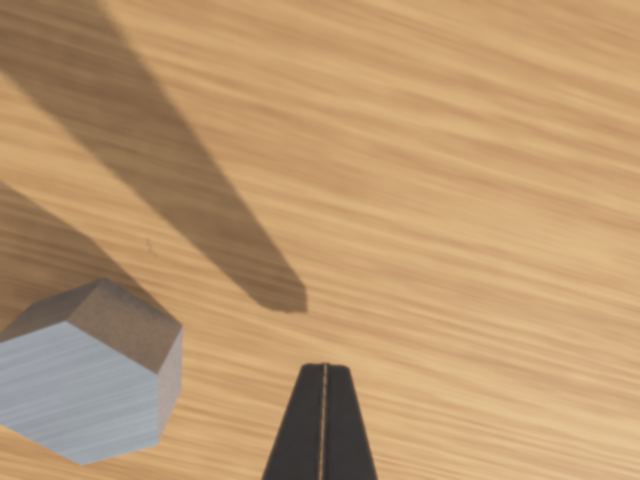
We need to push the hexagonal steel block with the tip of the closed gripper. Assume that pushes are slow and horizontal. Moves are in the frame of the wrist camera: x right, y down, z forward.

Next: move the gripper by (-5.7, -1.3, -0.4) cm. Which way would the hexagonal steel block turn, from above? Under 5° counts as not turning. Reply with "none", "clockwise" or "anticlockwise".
anticlockwise

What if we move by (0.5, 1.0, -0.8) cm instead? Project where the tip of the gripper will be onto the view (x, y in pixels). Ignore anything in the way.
(352, 430)

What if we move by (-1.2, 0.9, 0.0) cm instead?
(269, 411)

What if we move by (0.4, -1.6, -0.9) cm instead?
(343, 304)
